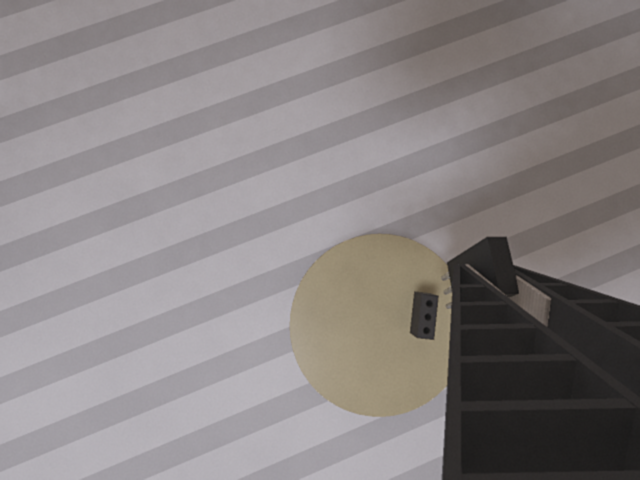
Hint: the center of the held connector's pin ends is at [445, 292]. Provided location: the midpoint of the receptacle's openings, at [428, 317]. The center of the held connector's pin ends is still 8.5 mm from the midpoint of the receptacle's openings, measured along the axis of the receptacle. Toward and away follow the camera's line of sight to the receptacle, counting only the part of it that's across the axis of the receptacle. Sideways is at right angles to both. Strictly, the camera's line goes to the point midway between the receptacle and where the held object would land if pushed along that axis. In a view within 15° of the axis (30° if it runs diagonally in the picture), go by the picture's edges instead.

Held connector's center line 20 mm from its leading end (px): [475, 277]
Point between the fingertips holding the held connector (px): [480, 280]
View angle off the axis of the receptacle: 20.2°
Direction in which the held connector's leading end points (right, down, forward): [-0.16, 0.35, 0.92]
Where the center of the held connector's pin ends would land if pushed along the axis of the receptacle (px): [437, 289]
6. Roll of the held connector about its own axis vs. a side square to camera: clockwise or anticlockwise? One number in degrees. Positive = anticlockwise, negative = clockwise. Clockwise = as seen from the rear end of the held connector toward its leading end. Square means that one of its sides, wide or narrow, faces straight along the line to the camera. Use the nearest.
-21.8
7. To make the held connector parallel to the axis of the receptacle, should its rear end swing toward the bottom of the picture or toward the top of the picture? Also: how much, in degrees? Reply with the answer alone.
19.0° down
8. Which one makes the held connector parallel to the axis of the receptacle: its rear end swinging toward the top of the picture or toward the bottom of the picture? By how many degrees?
19.0° down
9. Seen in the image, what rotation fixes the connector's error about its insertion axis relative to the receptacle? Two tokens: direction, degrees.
clockwise 8.2
